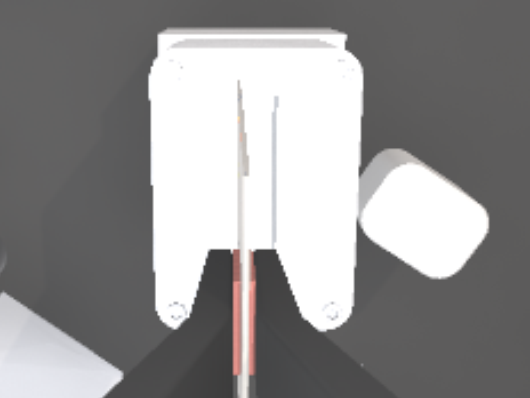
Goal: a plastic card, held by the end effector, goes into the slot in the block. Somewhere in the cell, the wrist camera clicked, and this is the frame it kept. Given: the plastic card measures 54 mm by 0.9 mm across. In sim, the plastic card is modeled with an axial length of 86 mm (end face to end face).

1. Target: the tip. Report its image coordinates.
(238, 193)

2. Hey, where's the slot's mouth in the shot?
(273, 204)

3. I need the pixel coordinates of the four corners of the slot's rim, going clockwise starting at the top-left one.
(272, 100), (278, 100), (274, 302), (269, 302)

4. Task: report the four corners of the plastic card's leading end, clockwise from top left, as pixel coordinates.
(236, 84), (240, 84), (239, 292), (236, 292)

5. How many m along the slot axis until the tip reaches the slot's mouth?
Unclear when looking along the axis: about 0.0070 to 0.0280 m. A side view would settle it.

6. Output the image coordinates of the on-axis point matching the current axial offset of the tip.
(276, 216)

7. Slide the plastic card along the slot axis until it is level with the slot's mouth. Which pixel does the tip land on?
(237, 182)

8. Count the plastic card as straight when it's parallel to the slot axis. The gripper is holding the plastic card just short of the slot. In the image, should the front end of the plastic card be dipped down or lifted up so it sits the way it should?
down

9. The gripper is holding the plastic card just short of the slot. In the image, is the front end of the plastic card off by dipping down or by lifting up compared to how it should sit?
up

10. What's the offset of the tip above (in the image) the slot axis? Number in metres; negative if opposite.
0.0057

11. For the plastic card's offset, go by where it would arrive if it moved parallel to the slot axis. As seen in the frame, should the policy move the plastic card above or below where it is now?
Below
